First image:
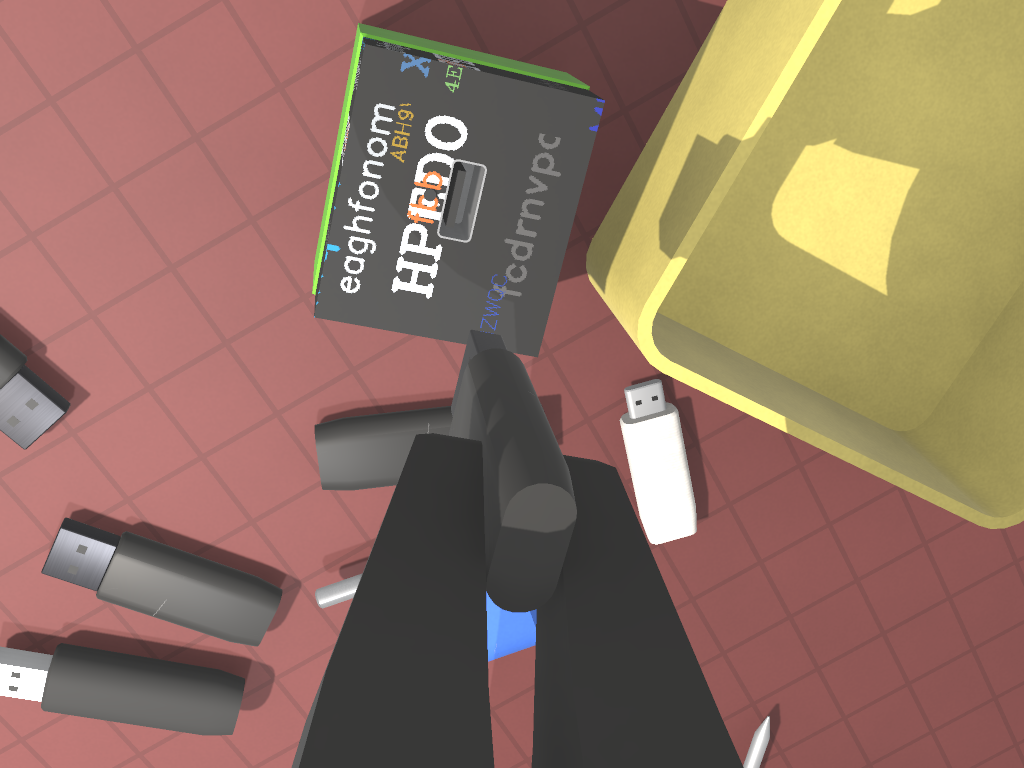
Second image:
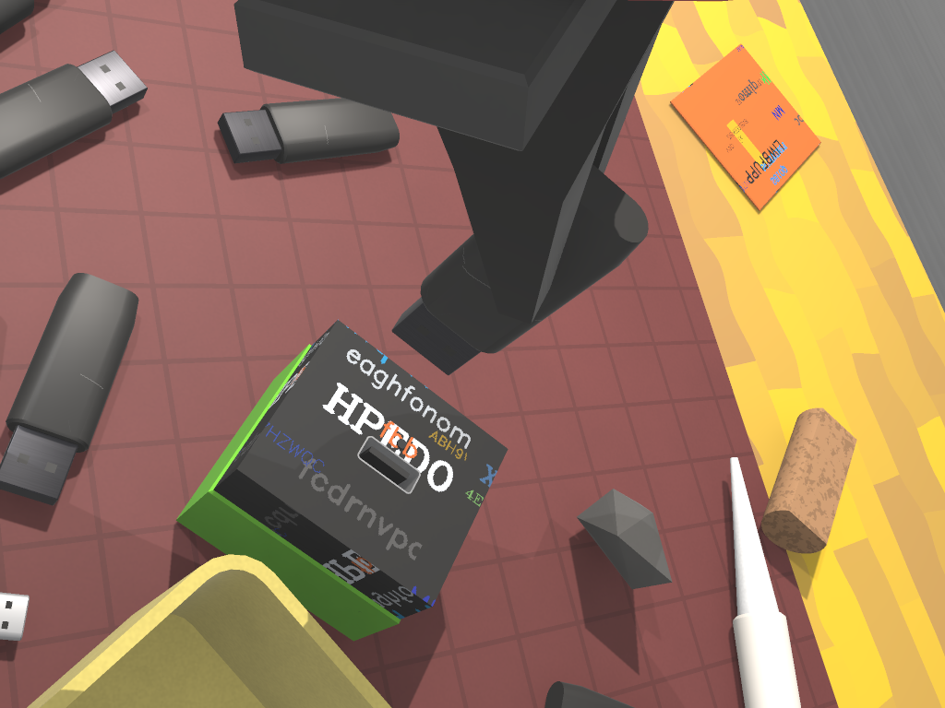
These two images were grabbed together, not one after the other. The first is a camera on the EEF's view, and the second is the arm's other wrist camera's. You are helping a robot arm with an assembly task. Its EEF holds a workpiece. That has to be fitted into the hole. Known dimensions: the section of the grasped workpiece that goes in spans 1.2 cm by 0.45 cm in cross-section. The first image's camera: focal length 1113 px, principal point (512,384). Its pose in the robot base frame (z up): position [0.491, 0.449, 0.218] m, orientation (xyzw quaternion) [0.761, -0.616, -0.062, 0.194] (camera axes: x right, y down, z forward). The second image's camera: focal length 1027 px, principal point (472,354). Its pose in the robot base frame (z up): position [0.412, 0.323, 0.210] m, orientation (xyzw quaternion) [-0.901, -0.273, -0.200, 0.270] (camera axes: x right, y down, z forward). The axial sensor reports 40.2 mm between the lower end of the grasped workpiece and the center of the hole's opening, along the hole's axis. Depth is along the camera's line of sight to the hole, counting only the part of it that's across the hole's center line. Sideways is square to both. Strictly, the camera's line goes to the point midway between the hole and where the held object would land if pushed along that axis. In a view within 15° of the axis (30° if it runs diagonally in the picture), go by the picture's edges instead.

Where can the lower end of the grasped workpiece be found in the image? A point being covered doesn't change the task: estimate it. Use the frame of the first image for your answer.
(475,372)
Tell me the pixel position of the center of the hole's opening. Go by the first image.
(461,201)
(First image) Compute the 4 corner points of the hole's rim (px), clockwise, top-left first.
(454,160), (485,167), (468,241), (438,235)
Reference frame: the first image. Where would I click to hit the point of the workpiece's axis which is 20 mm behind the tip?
(494,432)
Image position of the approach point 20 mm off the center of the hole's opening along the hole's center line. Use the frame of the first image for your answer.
(475,231)
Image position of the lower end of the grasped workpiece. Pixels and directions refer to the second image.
(425,344)
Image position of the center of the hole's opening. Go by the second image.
(389,464)
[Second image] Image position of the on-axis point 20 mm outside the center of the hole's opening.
(438,432)
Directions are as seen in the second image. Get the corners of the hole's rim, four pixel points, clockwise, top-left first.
(369,436), (420,473), (409,493), (357,456)
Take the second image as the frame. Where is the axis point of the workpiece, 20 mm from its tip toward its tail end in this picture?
(489,292)
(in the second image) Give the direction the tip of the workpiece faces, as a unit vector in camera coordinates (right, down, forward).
[-0.51, 0.38, 0.77]
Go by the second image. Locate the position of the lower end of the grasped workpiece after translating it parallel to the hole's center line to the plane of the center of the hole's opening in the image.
(326,424)
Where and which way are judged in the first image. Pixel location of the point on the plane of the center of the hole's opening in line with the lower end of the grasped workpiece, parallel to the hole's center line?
(448,286)
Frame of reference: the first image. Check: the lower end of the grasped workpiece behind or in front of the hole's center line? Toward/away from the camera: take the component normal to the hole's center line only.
Behind
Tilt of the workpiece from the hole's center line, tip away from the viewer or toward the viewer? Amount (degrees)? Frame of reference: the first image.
0°
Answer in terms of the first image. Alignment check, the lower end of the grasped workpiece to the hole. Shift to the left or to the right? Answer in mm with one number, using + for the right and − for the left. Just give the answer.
7.2
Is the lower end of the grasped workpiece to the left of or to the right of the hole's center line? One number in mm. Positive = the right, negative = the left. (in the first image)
-7.2
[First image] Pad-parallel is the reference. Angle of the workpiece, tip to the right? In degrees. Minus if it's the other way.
0
